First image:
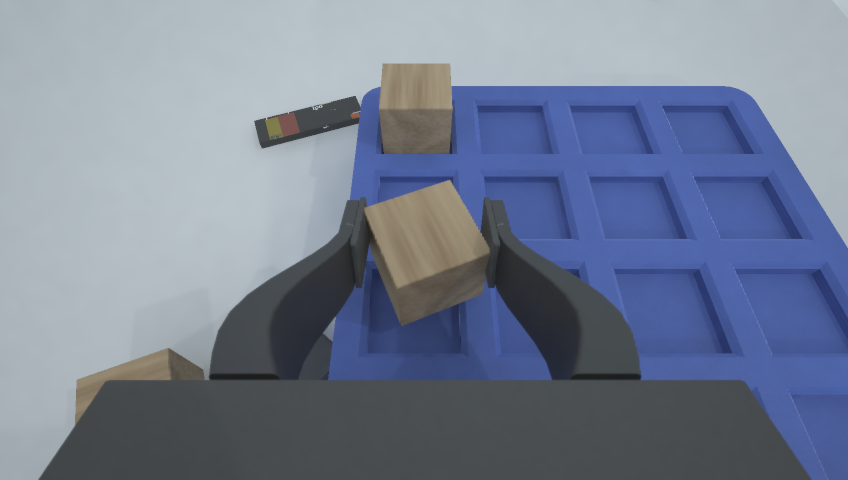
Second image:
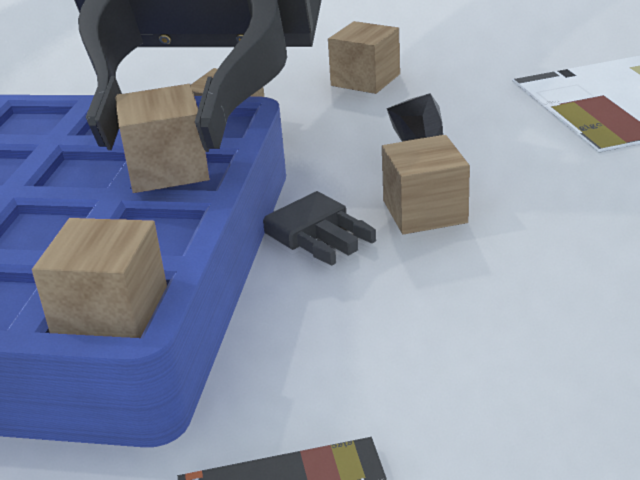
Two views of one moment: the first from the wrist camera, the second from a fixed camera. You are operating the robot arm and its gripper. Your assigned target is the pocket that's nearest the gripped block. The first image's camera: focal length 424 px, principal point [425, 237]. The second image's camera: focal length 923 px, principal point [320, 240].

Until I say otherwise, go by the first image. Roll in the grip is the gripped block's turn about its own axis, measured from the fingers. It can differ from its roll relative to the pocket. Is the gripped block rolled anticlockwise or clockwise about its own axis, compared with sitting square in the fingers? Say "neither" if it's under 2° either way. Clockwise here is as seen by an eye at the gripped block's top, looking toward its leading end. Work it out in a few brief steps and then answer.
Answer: Across its leading end, its midline runs from [385, 289] to [463, 260]
Square in the fingers, that would run from [383, 274] to [467, 274]
So it's rolled about 23° anticlockwise
Answer: anticlockwise
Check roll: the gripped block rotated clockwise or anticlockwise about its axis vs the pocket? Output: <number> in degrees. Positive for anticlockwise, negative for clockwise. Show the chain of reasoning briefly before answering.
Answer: Across its leading end, its midline runs from [385, 289] to [463, 260]
Matched to the pocket, that would run from [383, 274] to [467, 274]
So it's rolled about 23° anticlockwise
Answer: 23
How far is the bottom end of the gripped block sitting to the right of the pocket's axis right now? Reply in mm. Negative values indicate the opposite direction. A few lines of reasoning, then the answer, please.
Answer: Leading end at [425, 274], pocket at [414, 306]
Gap along the axis ≈ 4.4 mm
Pushed straight in, it lands at [425, 280]
Its miss has a component of 11.7 px to the right
Scale that way ≈ 2.91 px/mm
Offset = 11.7 / 2.91 = 4.0 mm
Answer: 4.0
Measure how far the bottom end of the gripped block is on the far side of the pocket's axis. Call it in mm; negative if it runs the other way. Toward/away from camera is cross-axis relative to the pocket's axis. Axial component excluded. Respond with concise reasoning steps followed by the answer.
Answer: The first image: leading end at [425, 274], pocket at [414, 306]
The second image: leading end at [167, 169], pocket at [186, 167]
Let g be the gap along the axis, d the offset away from the first image's camera, and s the offset to the right in the first image
s ≈ 4.0 mm
In the first image it looks 10.5 mm out along the axis: 0.4 g + 0.92 d - 0.03 s = 10.5
In the second image it looks 0.3 mm out along the axis: 0.89 g - 0.44 d + 0.15 s = 0.3
Solving: g = 4.4 mm, d = 9.6 mm
Answer: 9.6
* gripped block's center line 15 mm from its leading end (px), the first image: [425, 251]
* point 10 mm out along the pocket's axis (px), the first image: [413, 293]
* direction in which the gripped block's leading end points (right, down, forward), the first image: [0.00, 0.54, 0.84]
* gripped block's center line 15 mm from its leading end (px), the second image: [161, 134]
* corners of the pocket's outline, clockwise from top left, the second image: [160, 148], [233, 150], [213, 188], [136, 186]
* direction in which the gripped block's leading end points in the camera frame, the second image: [0.07, 0.84, 0.54]
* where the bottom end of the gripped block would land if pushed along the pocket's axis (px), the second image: [169, 179]
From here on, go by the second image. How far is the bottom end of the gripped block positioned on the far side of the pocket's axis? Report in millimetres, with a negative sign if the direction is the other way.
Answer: -7.8
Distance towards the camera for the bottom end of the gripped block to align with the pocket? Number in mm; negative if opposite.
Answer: -7.8
